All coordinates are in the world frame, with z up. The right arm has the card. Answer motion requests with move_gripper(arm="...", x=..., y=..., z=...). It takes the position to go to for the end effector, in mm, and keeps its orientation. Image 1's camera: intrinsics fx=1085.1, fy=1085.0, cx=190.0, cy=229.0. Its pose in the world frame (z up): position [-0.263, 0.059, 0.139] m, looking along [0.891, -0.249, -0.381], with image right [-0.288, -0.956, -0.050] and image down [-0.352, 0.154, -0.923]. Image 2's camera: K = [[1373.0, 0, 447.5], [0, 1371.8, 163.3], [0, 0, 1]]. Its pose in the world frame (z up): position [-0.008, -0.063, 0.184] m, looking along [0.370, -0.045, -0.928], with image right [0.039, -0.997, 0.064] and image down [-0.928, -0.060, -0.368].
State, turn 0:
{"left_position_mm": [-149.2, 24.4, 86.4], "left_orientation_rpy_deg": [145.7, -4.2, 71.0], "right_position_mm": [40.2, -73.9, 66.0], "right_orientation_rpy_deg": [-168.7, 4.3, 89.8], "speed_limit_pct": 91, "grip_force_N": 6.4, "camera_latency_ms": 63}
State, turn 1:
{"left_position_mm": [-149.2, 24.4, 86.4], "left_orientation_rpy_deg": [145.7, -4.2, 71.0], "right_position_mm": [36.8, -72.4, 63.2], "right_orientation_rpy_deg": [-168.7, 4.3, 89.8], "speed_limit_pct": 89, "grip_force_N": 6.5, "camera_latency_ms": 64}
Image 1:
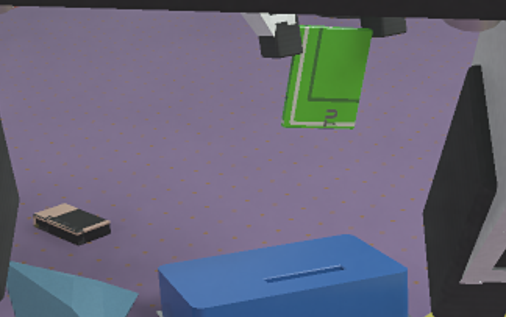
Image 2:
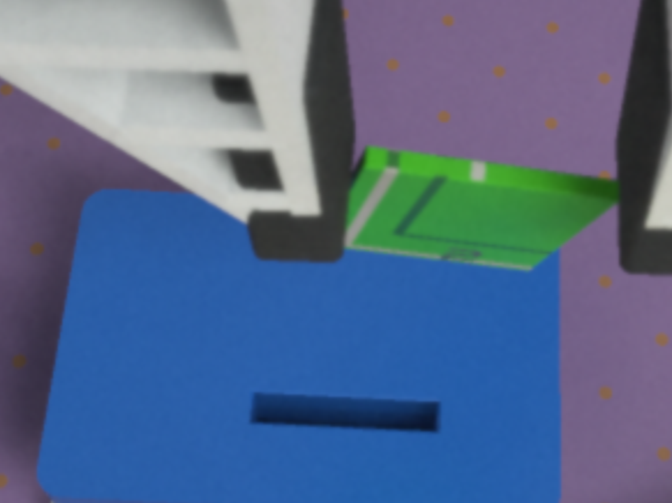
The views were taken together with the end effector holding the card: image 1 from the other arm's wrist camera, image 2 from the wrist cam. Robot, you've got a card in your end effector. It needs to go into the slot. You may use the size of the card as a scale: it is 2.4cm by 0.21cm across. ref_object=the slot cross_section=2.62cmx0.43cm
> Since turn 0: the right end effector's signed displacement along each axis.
[-3.4, 1.5, -2.8]
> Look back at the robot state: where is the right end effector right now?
[36.8, -72.4, 63.2]
